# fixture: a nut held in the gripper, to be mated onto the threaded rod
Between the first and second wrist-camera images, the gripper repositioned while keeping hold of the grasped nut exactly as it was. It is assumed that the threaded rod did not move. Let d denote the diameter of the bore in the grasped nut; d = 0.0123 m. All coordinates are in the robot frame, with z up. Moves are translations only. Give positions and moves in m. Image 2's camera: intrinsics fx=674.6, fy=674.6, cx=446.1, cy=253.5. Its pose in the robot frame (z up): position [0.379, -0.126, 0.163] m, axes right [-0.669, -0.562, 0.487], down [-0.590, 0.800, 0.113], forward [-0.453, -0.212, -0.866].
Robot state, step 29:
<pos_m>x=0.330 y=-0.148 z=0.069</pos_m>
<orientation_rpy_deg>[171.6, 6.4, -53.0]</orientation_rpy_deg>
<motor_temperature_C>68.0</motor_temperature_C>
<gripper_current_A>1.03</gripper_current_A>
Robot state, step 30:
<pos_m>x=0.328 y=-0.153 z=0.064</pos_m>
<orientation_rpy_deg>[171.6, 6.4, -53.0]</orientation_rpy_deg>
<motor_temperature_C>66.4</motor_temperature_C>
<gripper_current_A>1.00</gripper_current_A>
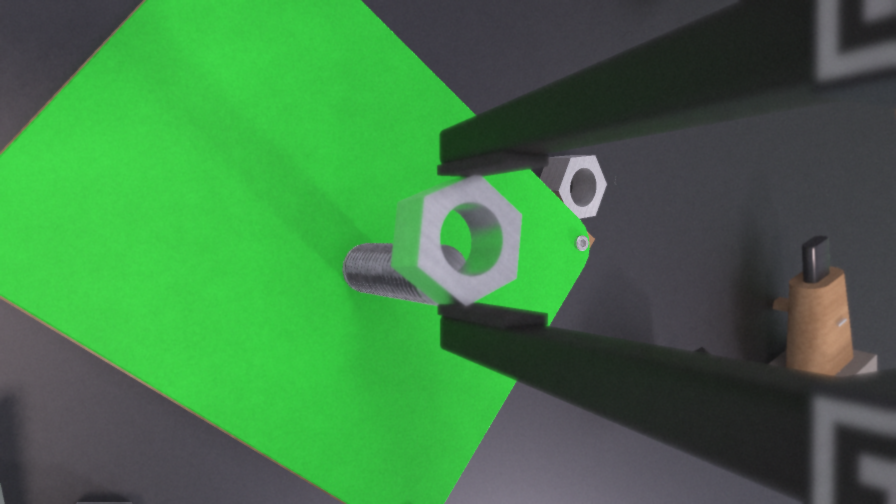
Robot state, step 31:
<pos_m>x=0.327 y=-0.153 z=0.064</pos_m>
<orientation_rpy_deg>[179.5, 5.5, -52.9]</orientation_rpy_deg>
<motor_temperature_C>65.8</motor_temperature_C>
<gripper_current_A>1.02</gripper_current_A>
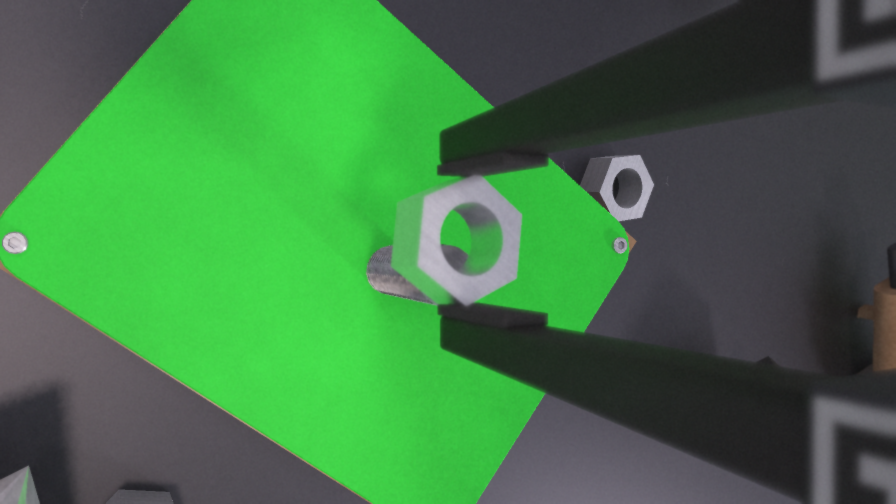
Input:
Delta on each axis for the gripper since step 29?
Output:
x=-0.003 y=-0.005 z=-0.005
